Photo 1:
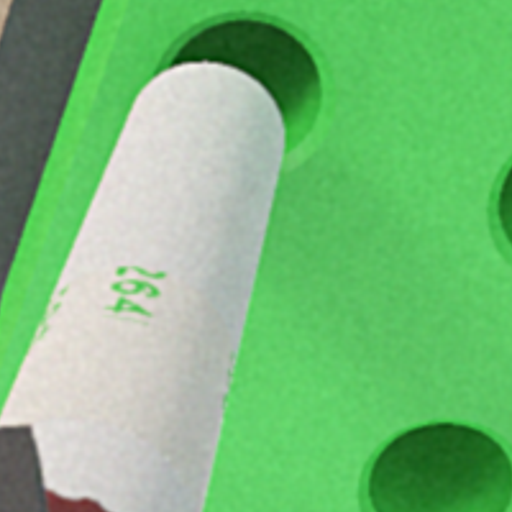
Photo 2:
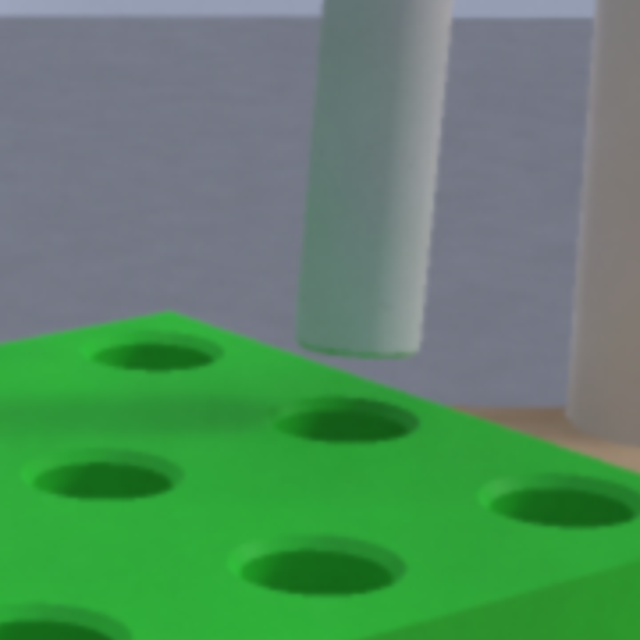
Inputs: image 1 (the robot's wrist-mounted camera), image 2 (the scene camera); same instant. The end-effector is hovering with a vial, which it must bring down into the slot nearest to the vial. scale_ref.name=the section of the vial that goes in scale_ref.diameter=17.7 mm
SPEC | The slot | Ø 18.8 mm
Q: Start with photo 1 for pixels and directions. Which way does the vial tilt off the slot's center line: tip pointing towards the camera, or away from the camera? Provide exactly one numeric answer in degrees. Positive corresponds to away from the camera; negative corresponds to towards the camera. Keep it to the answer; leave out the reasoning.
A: -1
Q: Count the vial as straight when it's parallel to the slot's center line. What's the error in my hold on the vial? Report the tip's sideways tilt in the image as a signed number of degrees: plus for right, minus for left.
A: 8°
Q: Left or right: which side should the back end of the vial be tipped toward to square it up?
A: Right
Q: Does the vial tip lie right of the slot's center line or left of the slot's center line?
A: Left
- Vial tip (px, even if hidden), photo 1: (207,132)
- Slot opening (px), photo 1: (242,99)
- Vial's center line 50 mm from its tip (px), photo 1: (134,357)
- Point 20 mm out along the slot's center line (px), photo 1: (247,166)
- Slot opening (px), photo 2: (341,419)
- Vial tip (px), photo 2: (356,349)
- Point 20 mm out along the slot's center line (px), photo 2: (348,281)
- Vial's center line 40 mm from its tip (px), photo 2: (382,61)
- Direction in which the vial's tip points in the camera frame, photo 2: [-0.06, 0.97, 0.23]
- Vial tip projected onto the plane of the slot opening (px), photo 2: (352,411)
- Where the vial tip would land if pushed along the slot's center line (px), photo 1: (206,103)
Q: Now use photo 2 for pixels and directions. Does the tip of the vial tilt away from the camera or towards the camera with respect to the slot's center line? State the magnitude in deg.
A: Towards, 8 degrees
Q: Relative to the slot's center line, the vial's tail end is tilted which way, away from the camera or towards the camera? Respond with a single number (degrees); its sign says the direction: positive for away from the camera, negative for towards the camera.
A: 8
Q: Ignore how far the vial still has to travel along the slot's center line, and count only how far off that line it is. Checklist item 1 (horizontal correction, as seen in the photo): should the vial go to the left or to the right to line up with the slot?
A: Left
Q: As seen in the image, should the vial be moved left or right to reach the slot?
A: Left
